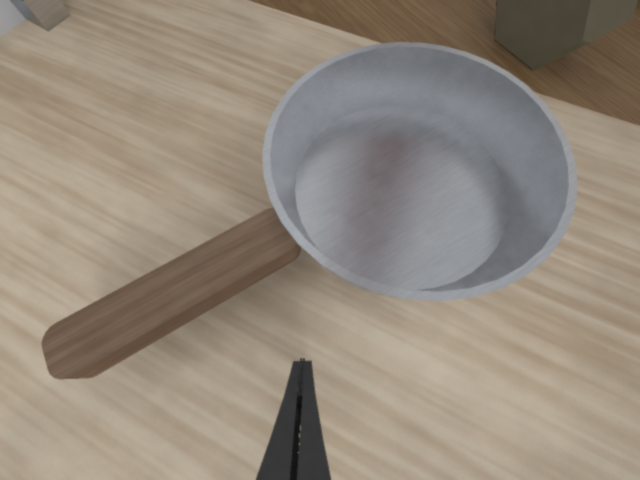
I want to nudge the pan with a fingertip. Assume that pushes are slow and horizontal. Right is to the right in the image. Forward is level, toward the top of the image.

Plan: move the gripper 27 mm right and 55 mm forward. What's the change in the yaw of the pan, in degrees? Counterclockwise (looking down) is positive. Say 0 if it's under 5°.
0
